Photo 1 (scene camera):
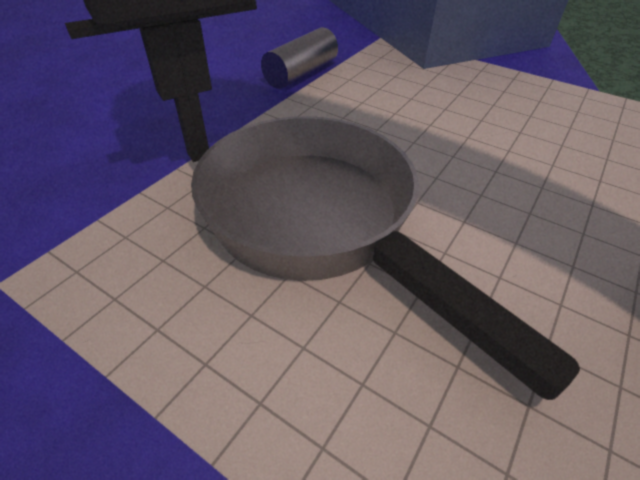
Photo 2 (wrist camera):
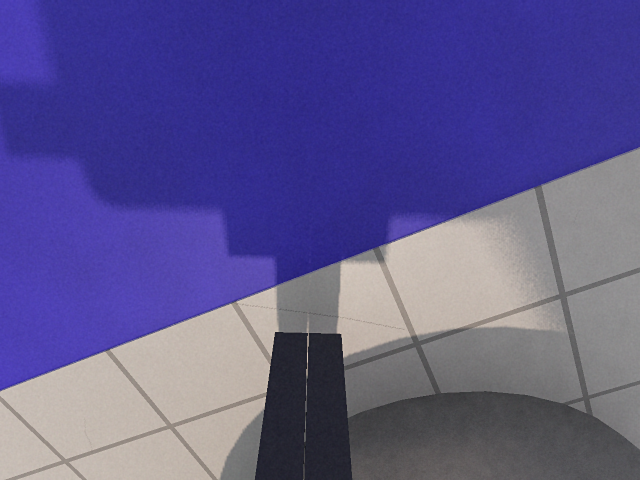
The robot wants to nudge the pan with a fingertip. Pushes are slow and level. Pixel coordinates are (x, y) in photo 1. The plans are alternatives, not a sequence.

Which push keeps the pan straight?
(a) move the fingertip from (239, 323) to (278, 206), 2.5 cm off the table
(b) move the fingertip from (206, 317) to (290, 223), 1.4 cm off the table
(b)

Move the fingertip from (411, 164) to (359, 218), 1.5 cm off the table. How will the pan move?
It slides, and turns clockwise by about 20° (seen from above).

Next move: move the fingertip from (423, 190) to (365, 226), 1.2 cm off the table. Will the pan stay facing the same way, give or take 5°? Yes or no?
No

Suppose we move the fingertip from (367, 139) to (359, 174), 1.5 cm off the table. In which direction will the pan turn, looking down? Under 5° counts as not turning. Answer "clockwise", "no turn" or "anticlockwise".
clockwise
